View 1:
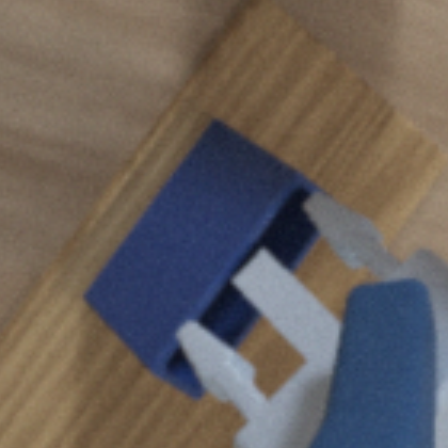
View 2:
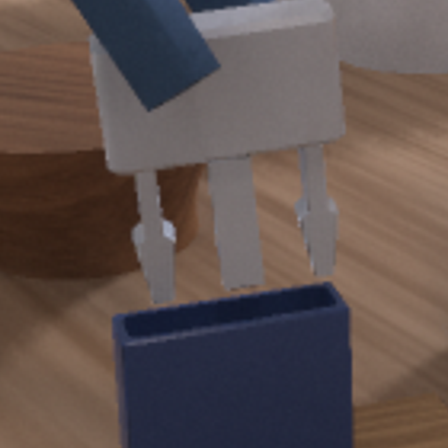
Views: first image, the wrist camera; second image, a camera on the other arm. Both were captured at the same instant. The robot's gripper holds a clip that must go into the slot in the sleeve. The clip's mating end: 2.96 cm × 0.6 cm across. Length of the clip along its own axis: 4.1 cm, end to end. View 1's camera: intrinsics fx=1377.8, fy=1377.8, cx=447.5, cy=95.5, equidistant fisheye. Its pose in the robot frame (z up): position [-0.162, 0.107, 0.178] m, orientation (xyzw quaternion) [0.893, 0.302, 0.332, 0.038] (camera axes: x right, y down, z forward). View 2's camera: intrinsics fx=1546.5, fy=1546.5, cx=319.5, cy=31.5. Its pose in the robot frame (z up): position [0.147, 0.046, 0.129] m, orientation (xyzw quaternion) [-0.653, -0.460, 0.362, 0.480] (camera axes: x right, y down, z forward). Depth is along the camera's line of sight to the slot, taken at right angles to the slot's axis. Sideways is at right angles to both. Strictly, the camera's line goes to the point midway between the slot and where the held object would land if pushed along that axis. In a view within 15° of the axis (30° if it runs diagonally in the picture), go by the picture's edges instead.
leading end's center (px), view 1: (258, 274)
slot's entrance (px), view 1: (247, 288)
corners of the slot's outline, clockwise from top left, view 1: (298, 183), (332, 209), (199, 391), (161, 368)
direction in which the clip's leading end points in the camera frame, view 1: [-0.56, -0.37, 0.74]
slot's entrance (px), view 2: (230, 310)
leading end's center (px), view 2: (242, 279)
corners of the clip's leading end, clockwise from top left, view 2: (150, 284), (328, 254), (335, 274), (153, 304)
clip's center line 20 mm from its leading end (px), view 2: (227, 156)
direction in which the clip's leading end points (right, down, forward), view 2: [0.09, 0.93, 0.36]
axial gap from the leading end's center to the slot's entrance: 0.35 cm
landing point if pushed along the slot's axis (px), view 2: (243, 301)
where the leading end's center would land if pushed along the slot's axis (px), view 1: (246, 264)

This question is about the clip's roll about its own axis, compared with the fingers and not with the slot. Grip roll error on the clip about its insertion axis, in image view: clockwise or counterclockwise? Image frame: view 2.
counterclockwise

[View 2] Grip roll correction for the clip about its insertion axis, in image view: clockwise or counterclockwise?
clockwise

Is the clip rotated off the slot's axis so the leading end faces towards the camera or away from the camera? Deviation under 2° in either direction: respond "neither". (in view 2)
away

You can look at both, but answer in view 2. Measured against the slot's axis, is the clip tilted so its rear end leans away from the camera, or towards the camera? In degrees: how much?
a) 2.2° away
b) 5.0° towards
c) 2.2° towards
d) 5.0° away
b

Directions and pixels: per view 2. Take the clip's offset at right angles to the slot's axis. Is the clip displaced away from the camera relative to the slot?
Yes

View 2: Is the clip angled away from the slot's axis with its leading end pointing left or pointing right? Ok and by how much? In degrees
3.6° right

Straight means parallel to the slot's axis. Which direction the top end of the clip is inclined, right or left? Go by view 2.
It is inclined to the left.

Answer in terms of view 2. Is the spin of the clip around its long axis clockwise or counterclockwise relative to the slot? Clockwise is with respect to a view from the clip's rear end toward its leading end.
clockwise

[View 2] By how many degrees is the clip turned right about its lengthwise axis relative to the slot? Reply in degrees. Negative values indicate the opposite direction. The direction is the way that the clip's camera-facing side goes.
-6.7

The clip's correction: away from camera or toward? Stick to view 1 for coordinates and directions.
Away from the camera.

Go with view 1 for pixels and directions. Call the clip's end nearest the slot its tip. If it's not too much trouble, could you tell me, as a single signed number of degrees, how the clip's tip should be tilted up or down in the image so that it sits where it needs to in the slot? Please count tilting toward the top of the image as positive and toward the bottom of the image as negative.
-4.3°

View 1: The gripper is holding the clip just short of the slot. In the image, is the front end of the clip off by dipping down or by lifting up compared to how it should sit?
up
